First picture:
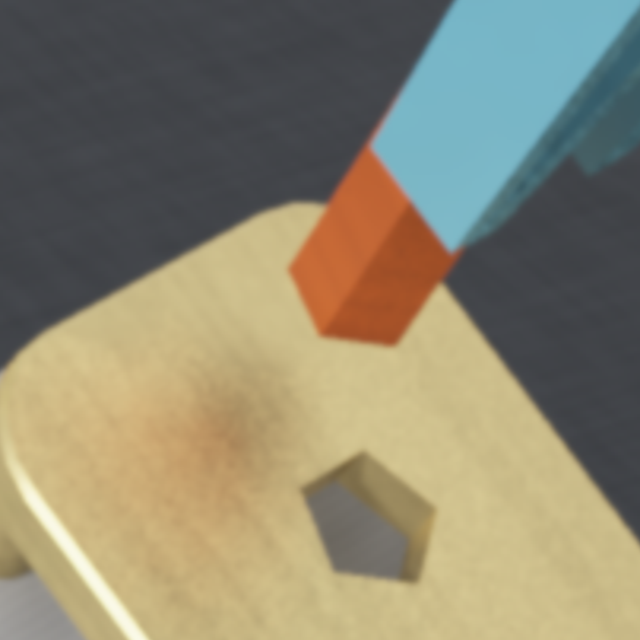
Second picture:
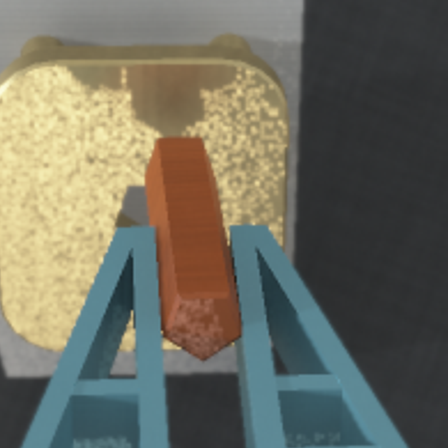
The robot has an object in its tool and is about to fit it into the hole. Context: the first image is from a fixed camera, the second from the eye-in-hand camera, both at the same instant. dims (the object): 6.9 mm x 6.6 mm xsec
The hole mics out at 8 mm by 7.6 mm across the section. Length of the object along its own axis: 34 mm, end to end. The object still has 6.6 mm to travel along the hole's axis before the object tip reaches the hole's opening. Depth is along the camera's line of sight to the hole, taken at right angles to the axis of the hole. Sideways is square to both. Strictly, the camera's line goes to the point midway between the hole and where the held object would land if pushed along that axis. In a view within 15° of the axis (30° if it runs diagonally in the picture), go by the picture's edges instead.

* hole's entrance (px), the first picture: [371, 520]
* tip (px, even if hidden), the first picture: [348, 300]
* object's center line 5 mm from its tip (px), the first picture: [384, 245]
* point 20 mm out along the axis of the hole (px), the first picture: [540, 339]
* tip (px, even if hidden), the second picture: [179, 163]
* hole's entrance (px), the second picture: [152, 213]
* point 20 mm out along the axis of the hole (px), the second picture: [159, 318]
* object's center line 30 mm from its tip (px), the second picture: [200, 302]
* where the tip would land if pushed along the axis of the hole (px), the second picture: [176, 132]
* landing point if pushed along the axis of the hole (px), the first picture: [296, 359]
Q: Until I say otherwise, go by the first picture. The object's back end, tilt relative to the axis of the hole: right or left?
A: left
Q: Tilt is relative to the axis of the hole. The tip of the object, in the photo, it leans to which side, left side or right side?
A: right
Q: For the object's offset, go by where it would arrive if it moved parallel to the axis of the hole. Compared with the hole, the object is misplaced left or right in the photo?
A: Left
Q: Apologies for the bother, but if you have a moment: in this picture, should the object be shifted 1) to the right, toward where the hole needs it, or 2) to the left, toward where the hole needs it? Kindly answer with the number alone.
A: 1
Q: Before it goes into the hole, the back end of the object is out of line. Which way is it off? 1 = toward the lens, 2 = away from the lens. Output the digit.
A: 2
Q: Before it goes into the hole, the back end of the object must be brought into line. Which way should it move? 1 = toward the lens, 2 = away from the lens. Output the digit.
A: 1
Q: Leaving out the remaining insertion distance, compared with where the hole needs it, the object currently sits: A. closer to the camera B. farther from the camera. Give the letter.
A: B
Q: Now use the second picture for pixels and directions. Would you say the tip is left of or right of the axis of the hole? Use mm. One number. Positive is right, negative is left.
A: 3
